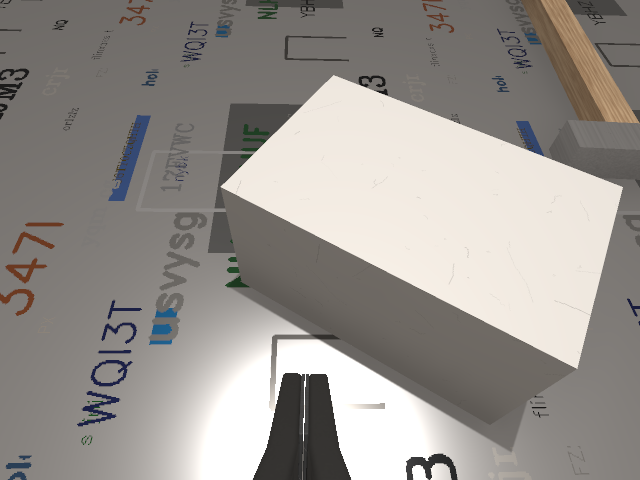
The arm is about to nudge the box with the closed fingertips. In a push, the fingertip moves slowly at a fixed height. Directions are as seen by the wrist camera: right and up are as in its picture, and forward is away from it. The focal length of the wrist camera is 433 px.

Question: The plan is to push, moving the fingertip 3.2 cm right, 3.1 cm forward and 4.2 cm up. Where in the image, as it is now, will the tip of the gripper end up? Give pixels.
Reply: (389, 260)

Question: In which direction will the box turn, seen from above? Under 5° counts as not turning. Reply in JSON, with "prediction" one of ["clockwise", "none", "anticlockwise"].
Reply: {"prediction": "none"}

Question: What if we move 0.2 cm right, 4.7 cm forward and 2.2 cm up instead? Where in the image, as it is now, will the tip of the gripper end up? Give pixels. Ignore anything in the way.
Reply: (313, 306)

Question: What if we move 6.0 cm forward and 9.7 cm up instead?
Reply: (309, 136)

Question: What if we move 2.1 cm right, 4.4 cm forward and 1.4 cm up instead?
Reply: (359, 325)
